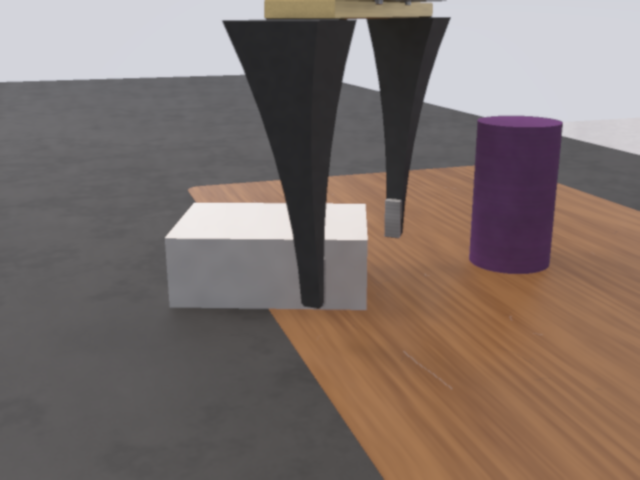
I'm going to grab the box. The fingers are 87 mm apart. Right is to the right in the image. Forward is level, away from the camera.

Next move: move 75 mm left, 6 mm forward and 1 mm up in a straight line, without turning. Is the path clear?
No.
